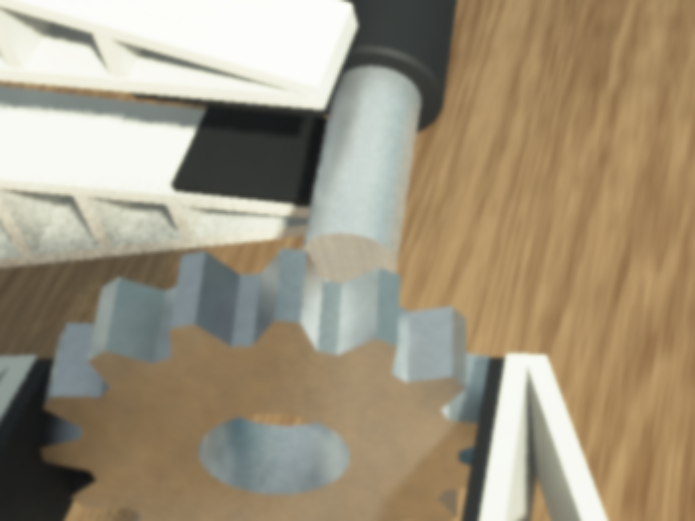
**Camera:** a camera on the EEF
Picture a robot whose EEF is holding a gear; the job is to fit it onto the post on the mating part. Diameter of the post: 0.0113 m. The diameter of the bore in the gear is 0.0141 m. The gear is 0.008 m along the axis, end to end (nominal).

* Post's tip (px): [348, 262]
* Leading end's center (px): [281, 386]
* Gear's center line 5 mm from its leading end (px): [277, 427]
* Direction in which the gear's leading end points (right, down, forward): [-0.09, -0.77, 0.64]
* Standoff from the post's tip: 28.0 mm
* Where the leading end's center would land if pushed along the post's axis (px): [322, 175]
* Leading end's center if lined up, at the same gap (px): [313, 466]
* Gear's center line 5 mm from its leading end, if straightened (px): [273, 428]
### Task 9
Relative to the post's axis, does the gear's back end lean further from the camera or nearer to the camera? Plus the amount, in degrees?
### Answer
3 deg nearer
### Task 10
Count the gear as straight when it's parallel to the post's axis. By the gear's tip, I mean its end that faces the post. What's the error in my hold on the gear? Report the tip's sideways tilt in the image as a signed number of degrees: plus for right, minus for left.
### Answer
-4°
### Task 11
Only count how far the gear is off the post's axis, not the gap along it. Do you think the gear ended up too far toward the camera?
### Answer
Yes
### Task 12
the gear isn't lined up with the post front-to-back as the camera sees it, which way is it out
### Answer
forward, toward the camera
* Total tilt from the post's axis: 6 deg
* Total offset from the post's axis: 15.8 mm
